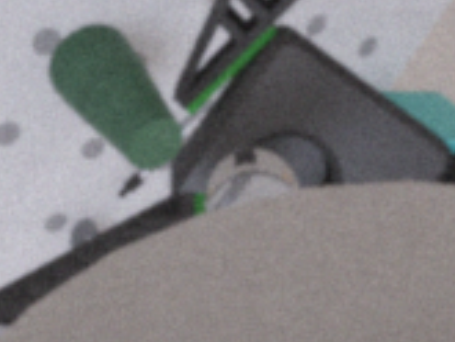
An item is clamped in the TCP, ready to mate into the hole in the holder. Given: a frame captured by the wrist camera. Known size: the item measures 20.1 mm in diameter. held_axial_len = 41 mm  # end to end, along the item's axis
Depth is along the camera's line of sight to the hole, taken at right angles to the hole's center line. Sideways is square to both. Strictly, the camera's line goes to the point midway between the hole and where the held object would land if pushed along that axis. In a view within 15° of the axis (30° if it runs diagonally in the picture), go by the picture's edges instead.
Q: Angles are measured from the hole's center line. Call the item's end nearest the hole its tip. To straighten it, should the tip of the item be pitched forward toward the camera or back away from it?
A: The tip should be pitched forward toward the camera.

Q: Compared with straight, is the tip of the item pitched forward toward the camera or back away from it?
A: The tip is pitched back away from the camera.

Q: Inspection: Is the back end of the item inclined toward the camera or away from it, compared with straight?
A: The back end is inclined 6.0° toward the camera.

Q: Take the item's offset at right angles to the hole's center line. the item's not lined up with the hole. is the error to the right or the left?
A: to the left

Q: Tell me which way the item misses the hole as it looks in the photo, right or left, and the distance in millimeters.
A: Left, 7.4 millimeters

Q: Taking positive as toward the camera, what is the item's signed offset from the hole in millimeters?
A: +3.0 mm
